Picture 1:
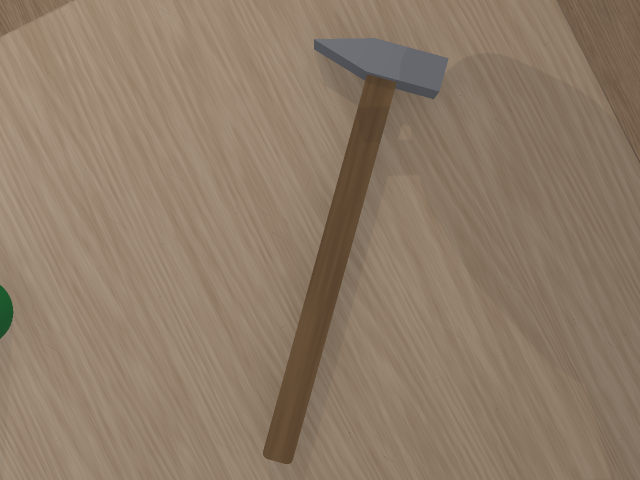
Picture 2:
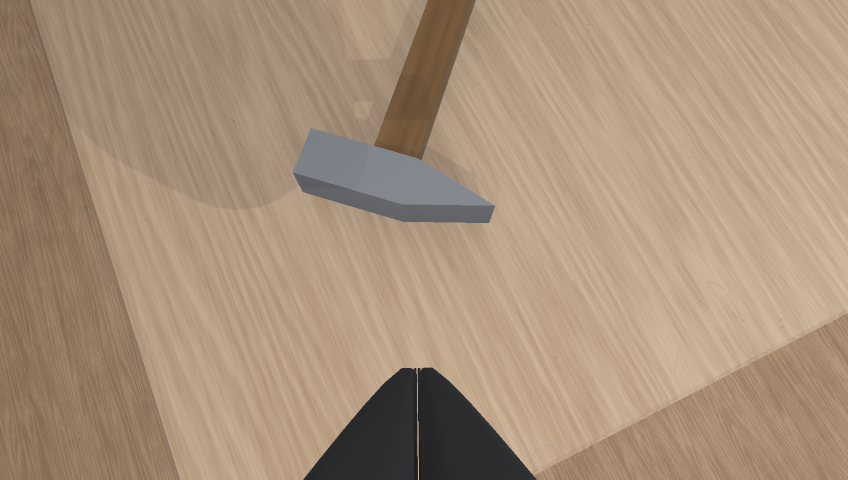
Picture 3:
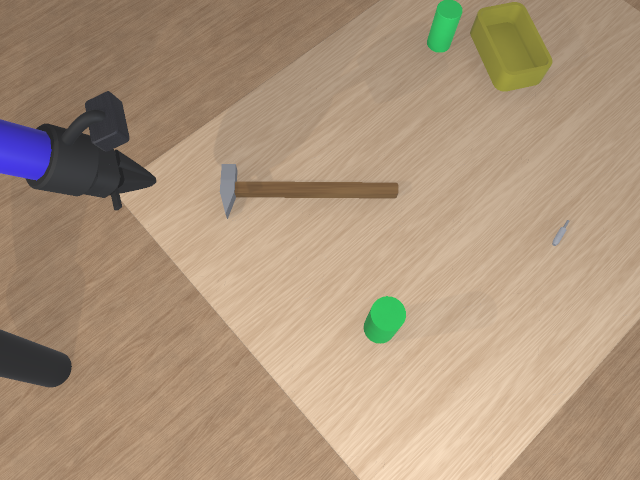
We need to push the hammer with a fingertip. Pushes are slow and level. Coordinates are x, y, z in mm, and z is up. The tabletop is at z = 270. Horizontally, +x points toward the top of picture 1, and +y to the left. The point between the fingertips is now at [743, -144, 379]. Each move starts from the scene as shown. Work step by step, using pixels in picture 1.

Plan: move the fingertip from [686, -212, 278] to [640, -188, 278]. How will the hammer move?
Center of mass: [380, 98]
Path: [463, 12] to [426, 83]
Looking along the push, its line passes 22 mm left of the center of mass.
Pushing on the left turns it clockwise.
Answer: It slides, and turns clockwise by about 10° (seen from above).

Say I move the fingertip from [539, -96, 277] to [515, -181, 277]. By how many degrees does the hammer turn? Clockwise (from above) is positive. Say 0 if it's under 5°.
Center of mass: [380, 98]
Path: [284, 239] to [415, 275]
Looking along the push, its line passes 104 mm right of the center of mass.
Pushing on the right turns it counterclockwise.
Answer: -35

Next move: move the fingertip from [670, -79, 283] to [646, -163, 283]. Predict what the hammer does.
Center of mass: [380, 98]
Path: [258, 34] to [389, 71]
Looking along the push, its line passes 18 mm left of the center of mass.
Pushing on the left turns it clockwise.
Answer: It slides, and turns clockwise by about 20° (seen from above).

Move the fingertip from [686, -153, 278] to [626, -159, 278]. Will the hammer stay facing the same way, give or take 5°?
Center of mass: [380, 98]
Path: [372, 13] to [381, 104]
Looking along the push, its line passes 1 mm left of the center of mass.
That leaves almost no lever to turn it.
Answer: Yes

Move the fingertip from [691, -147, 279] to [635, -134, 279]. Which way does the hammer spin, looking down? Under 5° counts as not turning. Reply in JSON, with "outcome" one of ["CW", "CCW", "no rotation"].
Center of mass: [380, 98]
Path: [363, 4] to [343, 90]
Looking along the push, its line passes 24 mm right of the center of mass.
Pushing on the right turns it counterclockwise.
Answer: {"outcome": "CCW"}
